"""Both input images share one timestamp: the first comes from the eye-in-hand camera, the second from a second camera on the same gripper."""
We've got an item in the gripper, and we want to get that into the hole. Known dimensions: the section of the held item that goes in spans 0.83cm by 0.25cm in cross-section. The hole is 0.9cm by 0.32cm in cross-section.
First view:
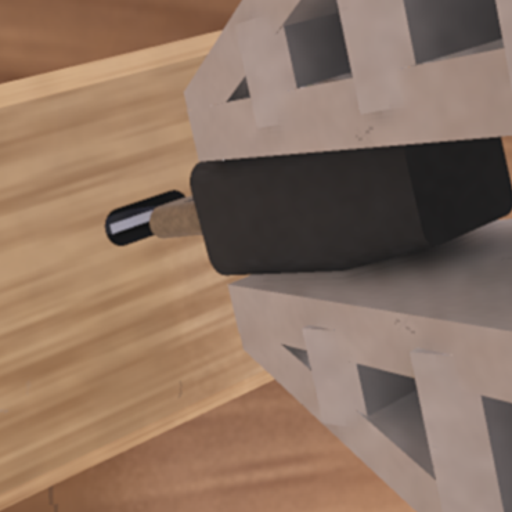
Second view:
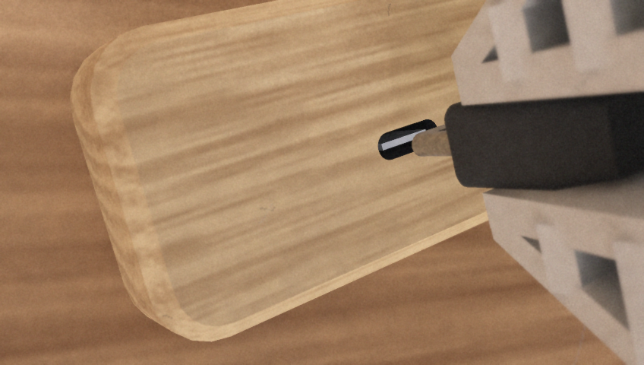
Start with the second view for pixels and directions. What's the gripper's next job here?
It's lined up and straight, so guide it straight in.
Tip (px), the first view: x=189, y=212
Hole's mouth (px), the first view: x=148, y=217
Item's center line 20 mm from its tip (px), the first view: x=400, y=184
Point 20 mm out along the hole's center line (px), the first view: x=333, y=194
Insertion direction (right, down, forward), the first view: [-0.47, 0.02, 0.88]
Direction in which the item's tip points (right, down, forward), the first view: [-0.47, 0.03, 0.88]
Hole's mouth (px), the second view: x=408, y=139
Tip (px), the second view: x=439, y=137
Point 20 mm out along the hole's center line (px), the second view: x=547, y=131
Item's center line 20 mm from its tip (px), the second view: x=598, y=129
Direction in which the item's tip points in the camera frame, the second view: [-0.52, -0.03, 0.85]
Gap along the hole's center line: 5.3 mm
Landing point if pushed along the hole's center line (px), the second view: x=408, y=139
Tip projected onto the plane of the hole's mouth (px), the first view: x=148, y=217
